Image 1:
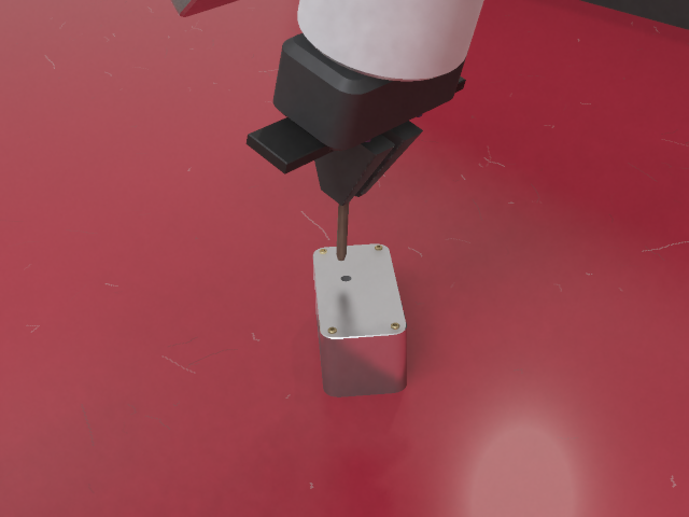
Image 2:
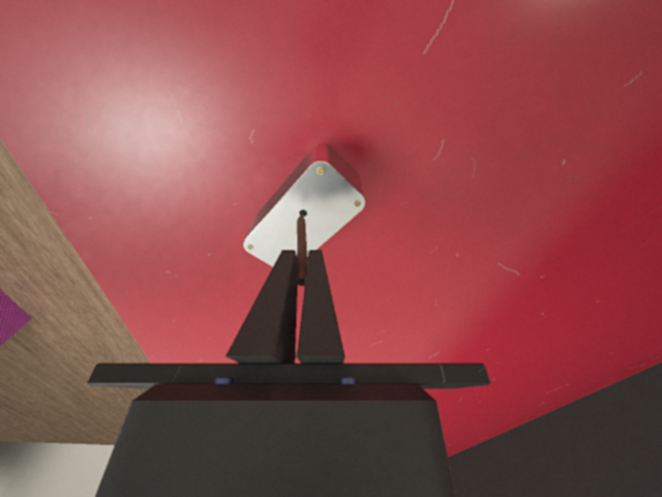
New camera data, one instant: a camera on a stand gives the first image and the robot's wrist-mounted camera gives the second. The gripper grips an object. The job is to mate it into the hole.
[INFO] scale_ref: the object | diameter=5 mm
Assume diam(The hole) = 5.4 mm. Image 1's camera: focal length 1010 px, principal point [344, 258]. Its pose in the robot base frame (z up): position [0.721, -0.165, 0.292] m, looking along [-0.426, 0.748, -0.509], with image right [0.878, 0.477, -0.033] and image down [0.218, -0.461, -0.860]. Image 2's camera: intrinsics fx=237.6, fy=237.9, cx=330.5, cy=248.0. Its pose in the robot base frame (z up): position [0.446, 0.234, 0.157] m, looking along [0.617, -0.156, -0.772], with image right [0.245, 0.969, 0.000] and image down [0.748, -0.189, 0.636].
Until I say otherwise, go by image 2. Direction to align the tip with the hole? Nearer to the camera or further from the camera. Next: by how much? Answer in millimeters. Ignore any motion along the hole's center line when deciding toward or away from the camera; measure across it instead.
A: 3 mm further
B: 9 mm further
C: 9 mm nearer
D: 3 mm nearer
A
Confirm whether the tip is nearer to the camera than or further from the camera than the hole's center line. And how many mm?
nearer, 3 mm
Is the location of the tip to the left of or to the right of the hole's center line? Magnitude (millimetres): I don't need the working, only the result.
left, 1 mm
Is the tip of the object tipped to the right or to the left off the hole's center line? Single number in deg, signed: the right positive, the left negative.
-6
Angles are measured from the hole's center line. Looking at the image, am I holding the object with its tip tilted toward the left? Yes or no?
Yes
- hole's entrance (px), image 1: [346, 278]
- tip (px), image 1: [341, 259]
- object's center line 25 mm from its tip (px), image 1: [343, 211]
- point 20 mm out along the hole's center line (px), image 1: [344, 242]
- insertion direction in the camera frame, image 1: [0.03, 0.86, 0.51]
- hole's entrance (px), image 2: [303, 213]
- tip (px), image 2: [301, 218]
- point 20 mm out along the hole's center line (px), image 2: [299, 232]
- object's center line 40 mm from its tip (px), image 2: [302, 267]
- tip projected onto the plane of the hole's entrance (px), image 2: [302, 209]
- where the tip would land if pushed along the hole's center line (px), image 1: [341, 276]
